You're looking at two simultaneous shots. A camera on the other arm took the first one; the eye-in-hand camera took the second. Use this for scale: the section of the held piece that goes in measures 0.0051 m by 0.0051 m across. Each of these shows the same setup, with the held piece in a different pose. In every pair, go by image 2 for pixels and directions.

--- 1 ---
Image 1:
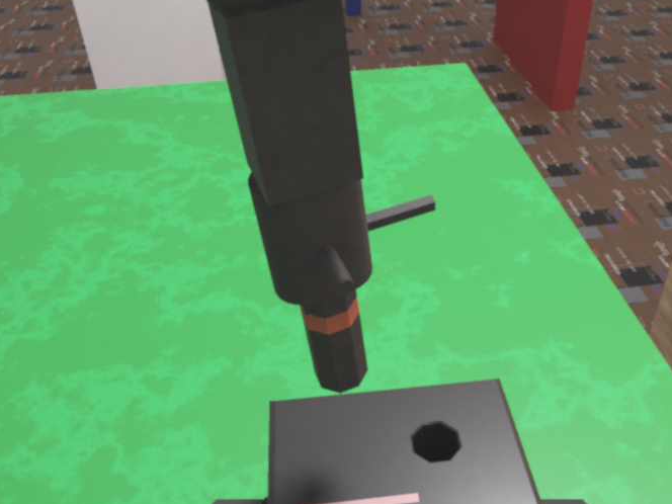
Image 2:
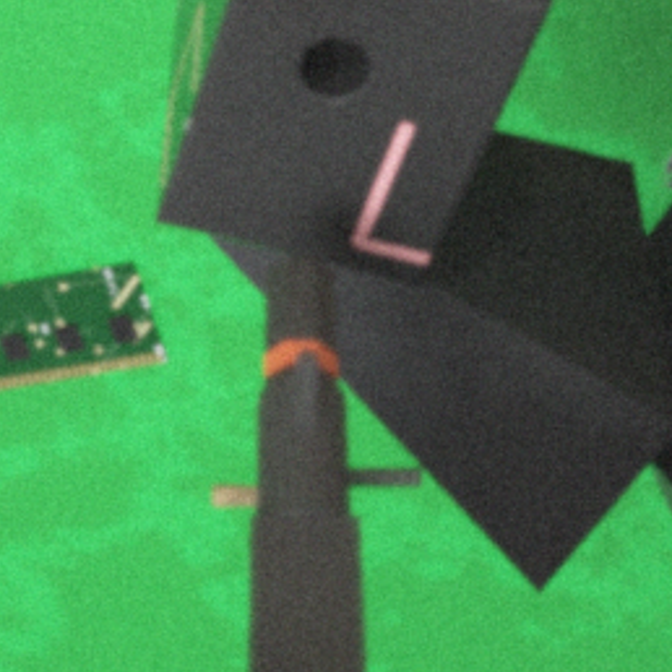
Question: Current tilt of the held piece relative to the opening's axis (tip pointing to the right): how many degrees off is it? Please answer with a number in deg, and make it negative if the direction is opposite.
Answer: -1
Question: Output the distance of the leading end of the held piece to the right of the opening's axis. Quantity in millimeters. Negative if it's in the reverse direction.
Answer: -3
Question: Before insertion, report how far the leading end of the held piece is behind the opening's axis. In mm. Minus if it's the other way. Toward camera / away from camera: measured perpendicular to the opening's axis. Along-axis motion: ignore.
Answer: 10
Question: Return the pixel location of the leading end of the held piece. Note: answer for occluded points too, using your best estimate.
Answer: (299,279)
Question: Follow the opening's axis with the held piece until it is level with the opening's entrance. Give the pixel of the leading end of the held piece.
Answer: (299,174)
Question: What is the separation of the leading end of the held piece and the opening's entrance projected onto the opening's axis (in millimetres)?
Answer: 13 mm

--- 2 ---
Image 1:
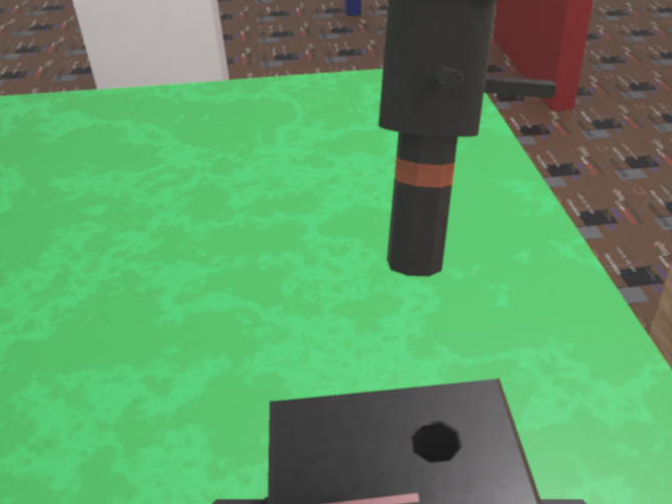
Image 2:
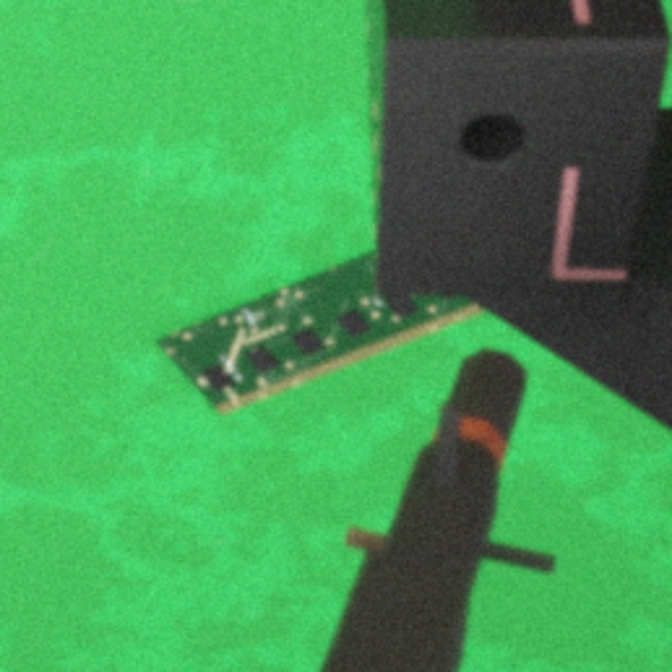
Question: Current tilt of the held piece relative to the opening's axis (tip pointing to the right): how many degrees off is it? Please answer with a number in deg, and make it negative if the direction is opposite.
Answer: 15
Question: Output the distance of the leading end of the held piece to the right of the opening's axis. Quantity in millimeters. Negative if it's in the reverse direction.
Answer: -2
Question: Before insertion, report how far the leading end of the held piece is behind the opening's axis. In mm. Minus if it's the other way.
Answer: 2
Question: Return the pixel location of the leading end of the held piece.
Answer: (494,374)
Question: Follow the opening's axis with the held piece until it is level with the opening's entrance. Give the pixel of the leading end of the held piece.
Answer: (473,165)
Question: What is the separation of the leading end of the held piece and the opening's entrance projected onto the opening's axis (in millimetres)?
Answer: 25 mm

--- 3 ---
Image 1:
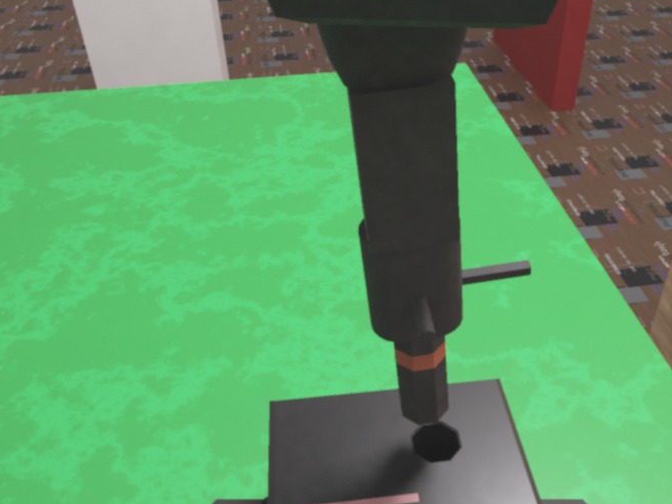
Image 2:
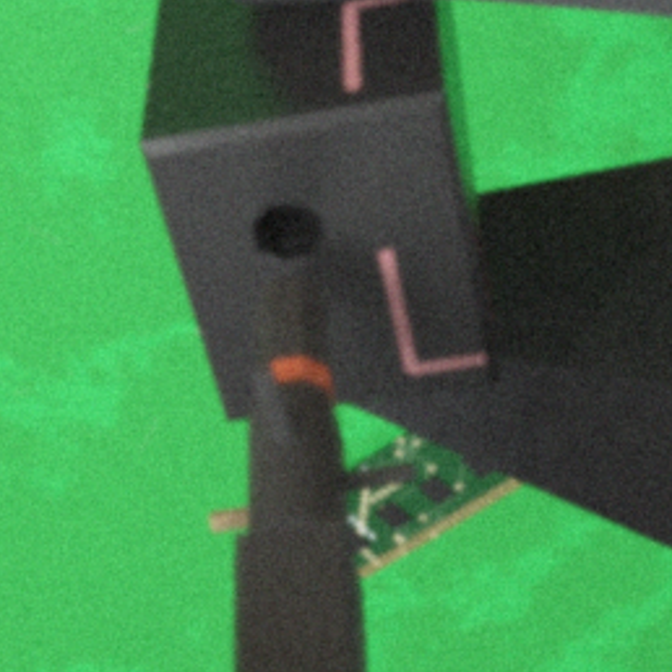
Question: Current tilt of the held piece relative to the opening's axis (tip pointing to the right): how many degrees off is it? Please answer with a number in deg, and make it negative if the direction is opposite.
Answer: -2
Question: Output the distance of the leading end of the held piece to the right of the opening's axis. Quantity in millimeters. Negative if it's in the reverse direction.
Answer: 0
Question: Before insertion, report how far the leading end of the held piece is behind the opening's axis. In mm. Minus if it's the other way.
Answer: 1
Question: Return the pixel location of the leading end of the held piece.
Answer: (293,300)
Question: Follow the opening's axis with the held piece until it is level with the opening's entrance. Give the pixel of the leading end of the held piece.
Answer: (294,249)
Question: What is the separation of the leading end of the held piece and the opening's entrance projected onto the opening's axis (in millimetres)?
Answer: 6 mm

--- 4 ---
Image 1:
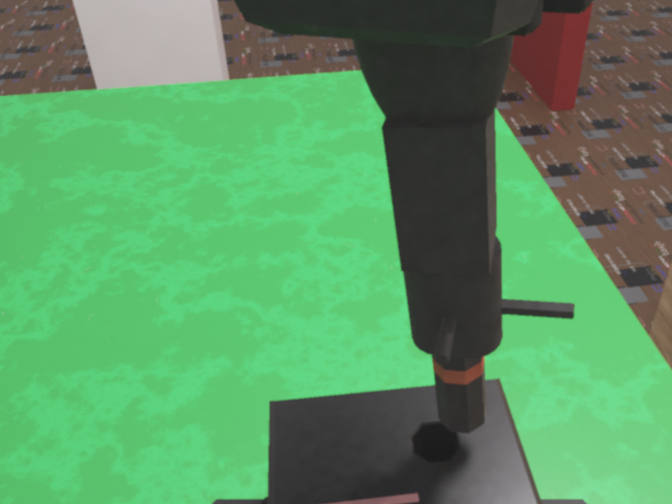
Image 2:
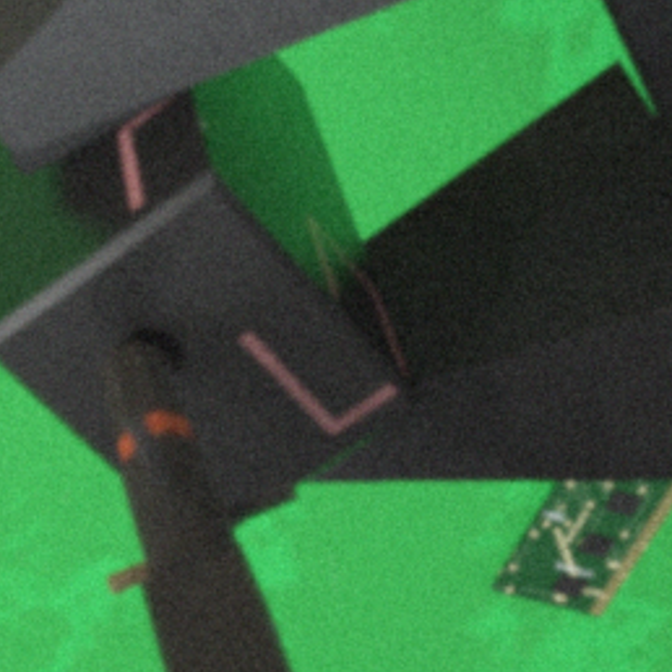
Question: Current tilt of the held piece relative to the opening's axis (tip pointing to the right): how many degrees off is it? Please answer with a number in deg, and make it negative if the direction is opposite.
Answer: -6
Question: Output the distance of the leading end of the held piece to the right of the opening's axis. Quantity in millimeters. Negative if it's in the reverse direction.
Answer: -1
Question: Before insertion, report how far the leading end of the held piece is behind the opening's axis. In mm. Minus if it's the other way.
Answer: -3
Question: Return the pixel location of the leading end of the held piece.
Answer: (133,368)
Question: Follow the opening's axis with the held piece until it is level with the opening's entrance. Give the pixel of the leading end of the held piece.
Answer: (128,337)
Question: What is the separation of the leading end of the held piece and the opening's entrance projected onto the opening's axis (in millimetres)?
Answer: 4 mm

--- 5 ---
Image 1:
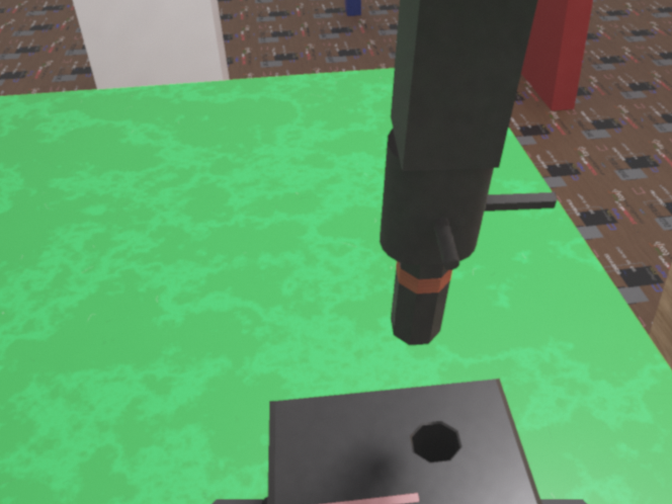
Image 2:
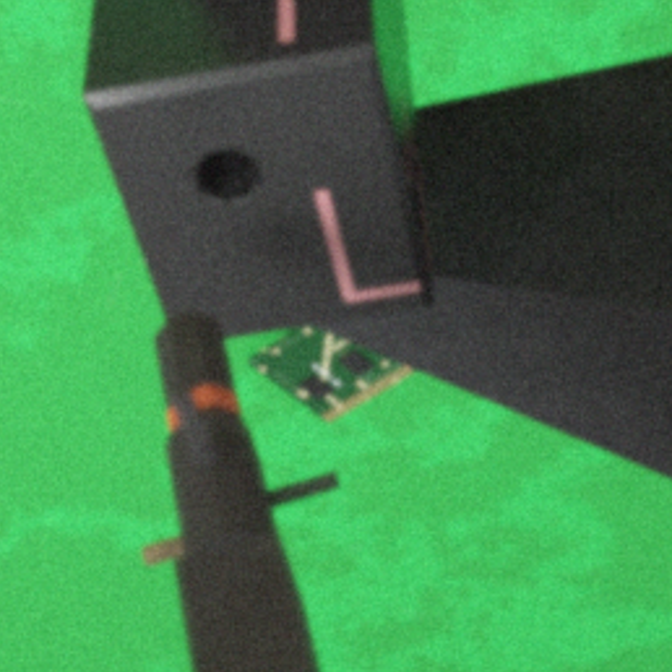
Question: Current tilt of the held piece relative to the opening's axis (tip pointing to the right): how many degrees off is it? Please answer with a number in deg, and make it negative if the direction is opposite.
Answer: -9
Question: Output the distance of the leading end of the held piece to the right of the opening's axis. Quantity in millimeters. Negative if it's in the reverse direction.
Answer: -3
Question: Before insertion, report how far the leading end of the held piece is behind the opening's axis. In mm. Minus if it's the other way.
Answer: 3
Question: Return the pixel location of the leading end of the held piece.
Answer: (188,336)
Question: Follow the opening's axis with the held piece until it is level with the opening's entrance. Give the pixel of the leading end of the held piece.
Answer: (194,203)
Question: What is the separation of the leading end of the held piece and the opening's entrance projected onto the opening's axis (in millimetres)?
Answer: 15 mm
